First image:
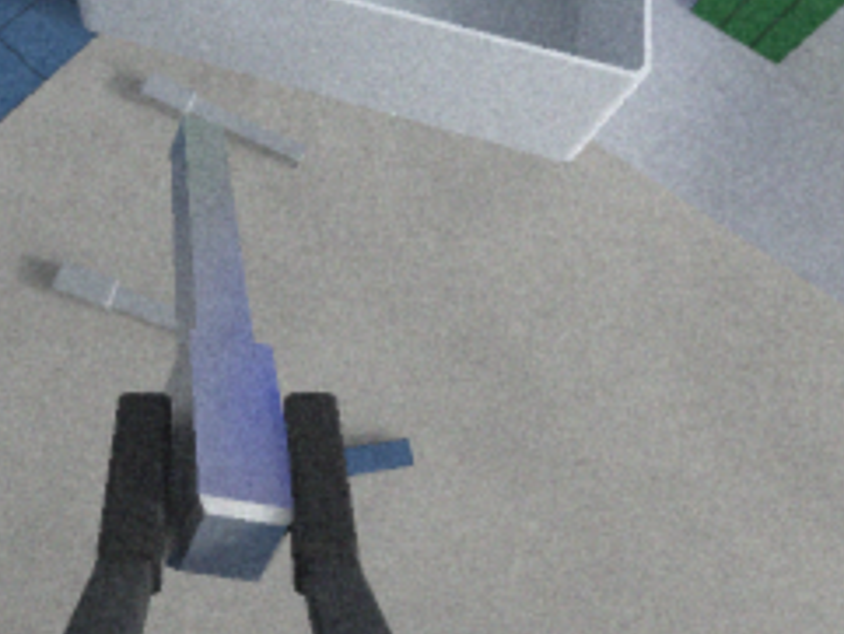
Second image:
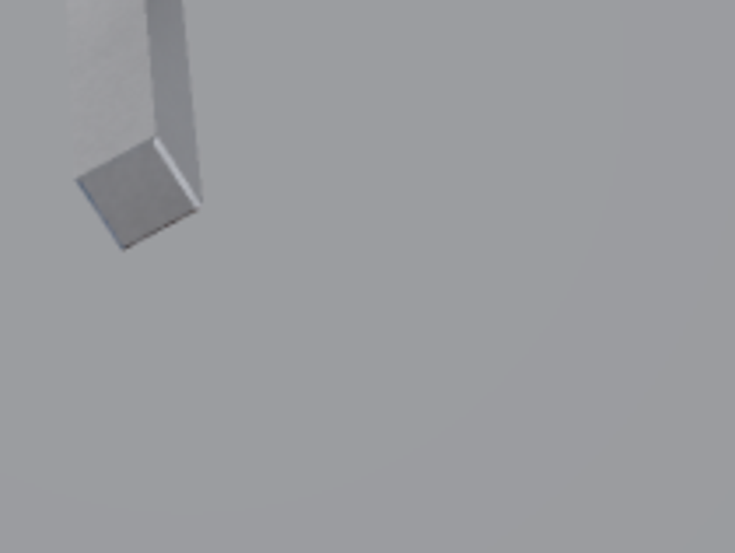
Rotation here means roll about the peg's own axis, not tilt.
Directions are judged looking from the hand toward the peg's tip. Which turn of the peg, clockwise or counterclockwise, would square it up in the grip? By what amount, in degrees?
counterclockwise, 20°

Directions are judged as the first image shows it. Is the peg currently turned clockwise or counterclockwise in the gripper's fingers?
clockwise

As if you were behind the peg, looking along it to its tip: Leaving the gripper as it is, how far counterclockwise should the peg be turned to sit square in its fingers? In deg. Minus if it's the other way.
20

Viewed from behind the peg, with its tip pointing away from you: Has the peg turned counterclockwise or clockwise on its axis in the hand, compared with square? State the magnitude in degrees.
clockwise, 20°
